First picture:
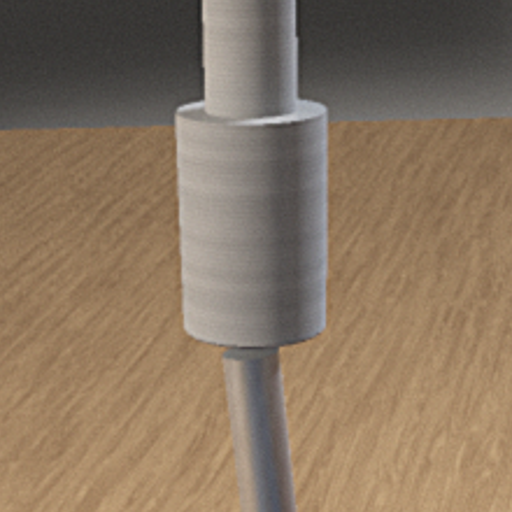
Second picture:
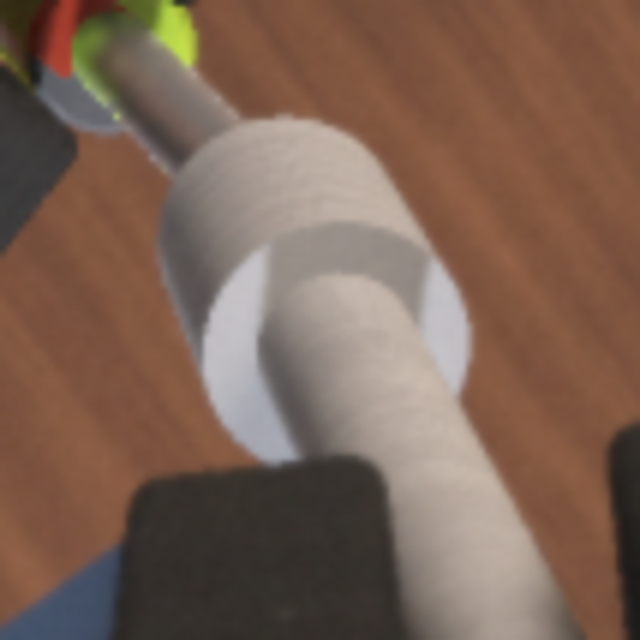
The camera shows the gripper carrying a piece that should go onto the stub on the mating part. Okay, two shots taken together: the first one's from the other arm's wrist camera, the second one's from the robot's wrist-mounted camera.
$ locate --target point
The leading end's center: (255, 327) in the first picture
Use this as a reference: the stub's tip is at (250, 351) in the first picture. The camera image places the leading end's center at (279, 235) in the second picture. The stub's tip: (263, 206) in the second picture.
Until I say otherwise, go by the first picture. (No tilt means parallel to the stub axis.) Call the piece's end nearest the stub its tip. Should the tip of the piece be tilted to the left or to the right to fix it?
The tip should be tilted to the right.
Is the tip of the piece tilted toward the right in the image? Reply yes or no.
no
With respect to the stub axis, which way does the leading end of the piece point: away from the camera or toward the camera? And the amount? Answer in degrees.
Away, 3°
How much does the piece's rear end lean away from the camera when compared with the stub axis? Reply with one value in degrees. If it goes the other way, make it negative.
-3
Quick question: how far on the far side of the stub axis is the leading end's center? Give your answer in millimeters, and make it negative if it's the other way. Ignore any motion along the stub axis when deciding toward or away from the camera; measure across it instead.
0.9
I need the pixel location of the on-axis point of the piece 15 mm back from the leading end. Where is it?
(252, 157)
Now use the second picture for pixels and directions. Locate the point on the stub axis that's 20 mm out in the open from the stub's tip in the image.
(366, 310)
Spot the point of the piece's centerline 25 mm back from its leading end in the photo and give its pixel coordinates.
(357, 393)
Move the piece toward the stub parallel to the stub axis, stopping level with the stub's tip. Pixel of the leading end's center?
(269, 226)
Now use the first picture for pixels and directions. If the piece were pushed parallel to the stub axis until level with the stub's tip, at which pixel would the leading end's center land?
(257, 348)
